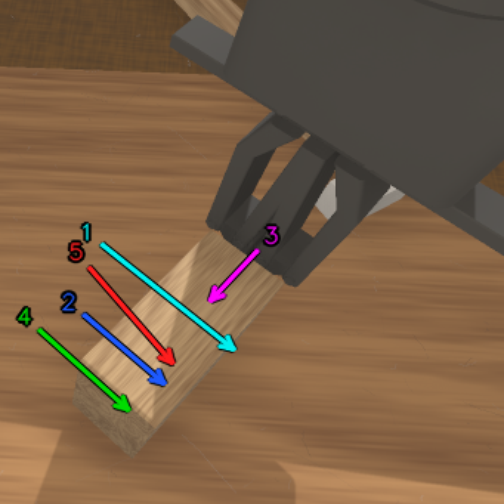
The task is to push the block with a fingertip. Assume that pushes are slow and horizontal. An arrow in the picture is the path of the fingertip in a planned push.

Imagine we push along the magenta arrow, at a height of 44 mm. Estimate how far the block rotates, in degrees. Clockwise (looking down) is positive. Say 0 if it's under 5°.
0
